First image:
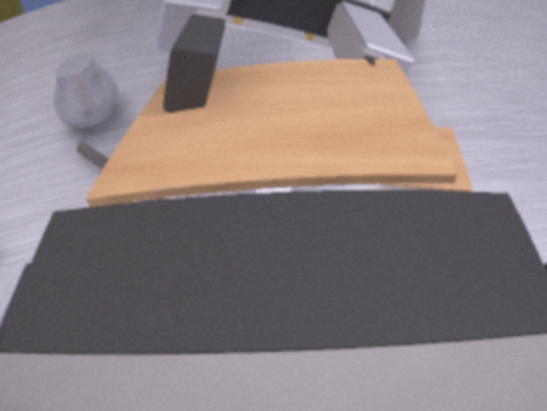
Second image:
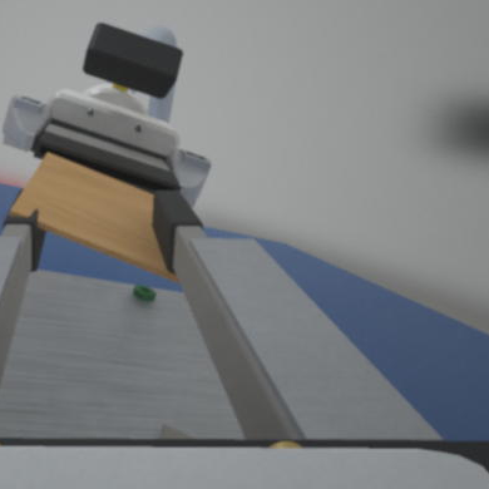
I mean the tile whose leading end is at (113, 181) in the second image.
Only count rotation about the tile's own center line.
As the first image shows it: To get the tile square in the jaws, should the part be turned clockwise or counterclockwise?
Clockwise

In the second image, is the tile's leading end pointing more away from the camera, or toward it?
Away
